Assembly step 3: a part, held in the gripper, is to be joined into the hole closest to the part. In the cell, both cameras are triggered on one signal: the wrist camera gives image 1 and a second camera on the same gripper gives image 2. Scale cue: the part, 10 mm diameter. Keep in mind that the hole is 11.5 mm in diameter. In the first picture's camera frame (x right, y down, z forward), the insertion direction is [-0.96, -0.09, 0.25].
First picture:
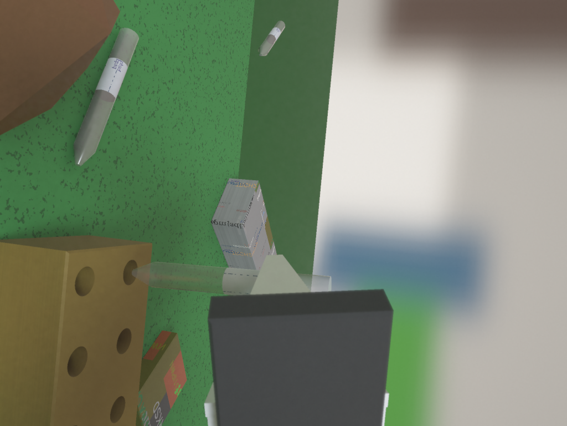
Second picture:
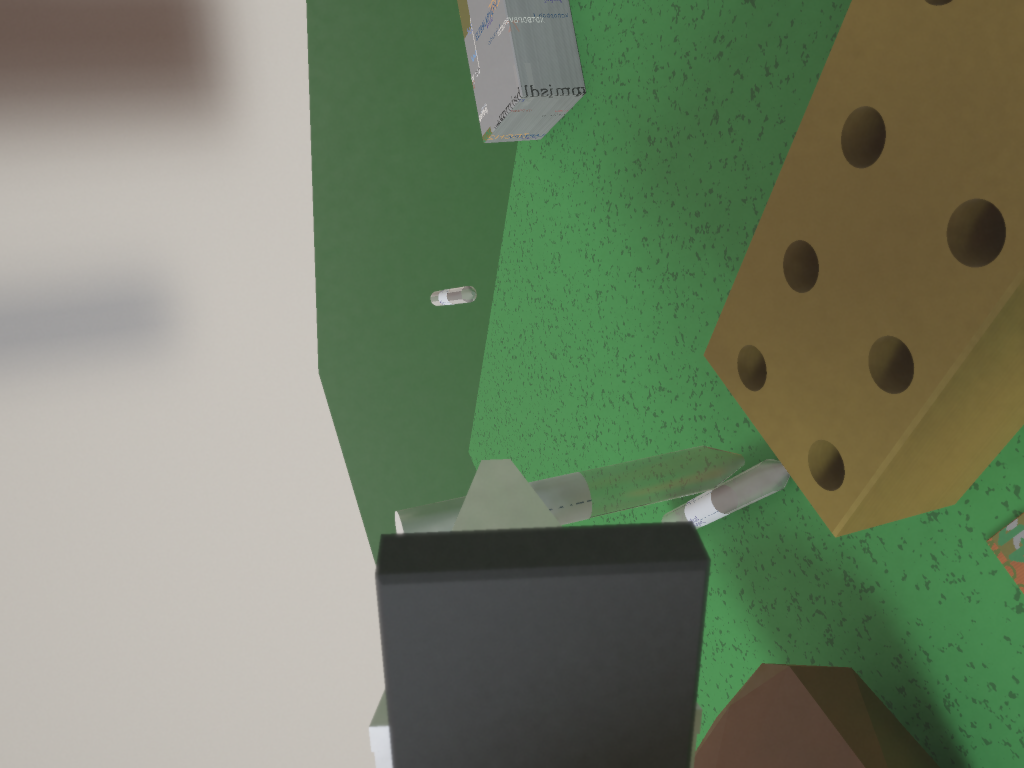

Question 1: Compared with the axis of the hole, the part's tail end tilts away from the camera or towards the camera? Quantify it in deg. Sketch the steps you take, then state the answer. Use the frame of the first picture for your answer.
If it were straight, the part would be seen about 59° from end-on
It's seen about 60° from end-on
Its tail end leans 60 - 59 = 1° away from the camera, so its tip points towards the camera
=> away, 1°

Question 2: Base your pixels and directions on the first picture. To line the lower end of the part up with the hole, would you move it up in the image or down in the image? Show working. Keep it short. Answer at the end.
Tip at (133, 272), hole at (85, 281)
Gap along the axis ≈ 15.0 mm
Pushed straight in, it lands at (100, 267)
Its miss has a component of 15.7 px up in the image
Scale that way ≈ 2.58 px/mm
Offset = 15.7 / 2.58 = 6.1 mm
=> down

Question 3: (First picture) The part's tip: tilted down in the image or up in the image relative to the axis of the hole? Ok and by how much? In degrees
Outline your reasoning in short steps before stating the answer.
Tip at (133, 272)
50 mm back along its center line: (254, 283)
If it were straight, that would be at (252, 289)
The difference has a component of 6.4 px up in the image
At about 2.72 px/mm, that's 6.4 / 2.72 = 2.4 mm
Its tail end leans asin(2.4 / 50) = 3° that way, so its tip points down in the image
=> down, 3°

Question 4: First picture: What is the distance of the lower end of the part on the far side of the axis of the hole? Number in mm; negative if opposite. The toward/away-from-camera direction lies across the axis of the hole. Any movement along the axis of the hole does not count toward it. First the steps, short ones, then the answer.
The first picture: tip at (133, 272), hole at (85, 281)
The second picture: tip at (741, 459), hole at (825, 465)
Let g be the gap along the axis, d the offset away from the first picture's camera, and s the offset downward in the first picture
s ≈ -6.1 mm
In the first picture it looks 16.7 mm out along the axis: 0.81 g + 0.59 d + 0.01 s = 16.7
In the second picture it looks -5.5 mm across the axis (down is positive): -0.95 d - 0.32 s = -5.5
Solving: g = 15.0 mm, d = 7.8 mm
=> 7.8
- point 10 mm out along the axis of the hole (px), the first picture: (107, 284)
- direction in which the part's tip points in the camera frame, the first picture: [-0.97, -0.05, 0.22]
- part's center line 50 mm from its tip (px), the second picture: (534, 506)
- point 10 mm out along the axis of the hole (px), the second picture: (789, 474)
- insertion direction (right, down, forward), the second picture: [0.93, -0.16, 0.34]
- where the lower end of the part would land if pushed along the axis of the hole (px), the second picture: (795, 447)
